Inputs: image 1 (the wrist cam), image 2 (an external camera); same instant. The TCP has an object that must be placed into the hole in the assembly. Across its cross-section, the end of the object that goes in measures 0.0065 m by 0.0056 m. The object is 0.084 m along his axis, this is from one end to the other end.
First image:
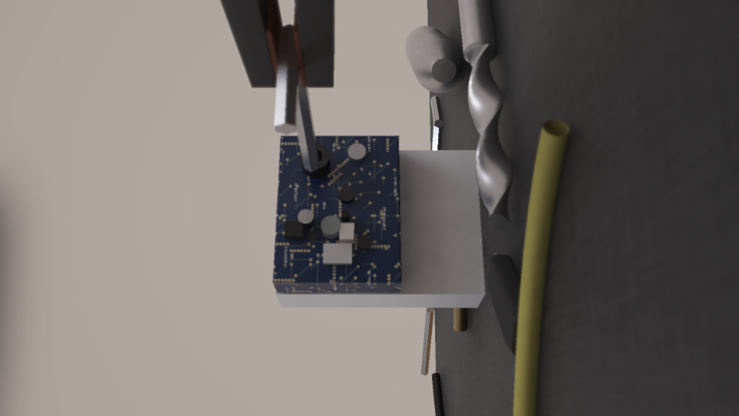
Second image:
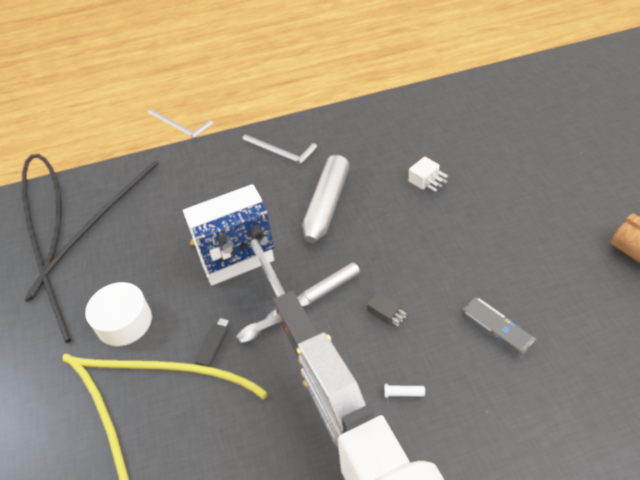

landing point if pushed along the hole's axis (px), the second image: (252, 238)
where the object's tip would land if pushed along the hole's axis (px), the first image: (312, 169)
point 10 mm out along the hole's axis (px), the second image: (262, 244)
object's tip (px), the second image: (253, 241)
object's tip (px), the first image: (311, 165)
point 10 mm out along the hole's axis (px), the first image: (312, 144)
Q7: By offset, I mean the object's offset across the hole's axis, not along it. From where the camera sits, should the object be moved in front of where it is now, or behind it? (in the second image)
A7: behind
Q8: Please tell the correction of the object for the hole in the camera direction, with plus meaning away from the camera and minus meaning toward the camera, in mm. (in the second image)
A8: +1.5 mm
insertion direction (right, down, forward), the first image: [0.00, 0.38, 0.93]
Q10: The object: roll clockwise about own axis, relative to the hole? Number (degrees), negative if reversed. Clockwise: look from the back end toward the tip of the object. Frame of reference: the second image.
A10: 0.0
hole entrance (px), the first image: (314, 155)
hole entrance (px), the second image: (258, 236)
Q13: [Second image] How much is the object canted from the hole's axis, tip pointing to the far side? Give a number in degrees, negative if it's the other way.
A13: 0.0
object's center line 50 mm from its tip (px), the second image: (275, 284)
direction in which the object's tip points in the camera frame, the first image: [0.00, 0.38, 0.93]
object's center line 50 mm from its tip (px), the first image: (300, 97)
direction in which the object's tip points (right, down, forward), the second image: [-0.42, -0.67, 0.61]
